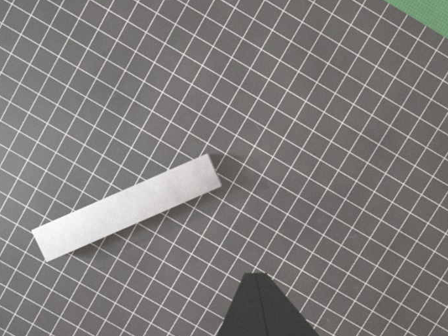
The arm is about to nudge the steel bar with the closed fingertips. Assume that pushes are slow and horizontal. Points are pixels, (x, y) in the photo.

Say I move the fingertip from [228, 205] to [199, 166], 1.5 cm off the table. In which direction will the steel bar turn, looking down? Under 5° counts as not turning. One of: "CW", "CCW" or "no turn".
CCW
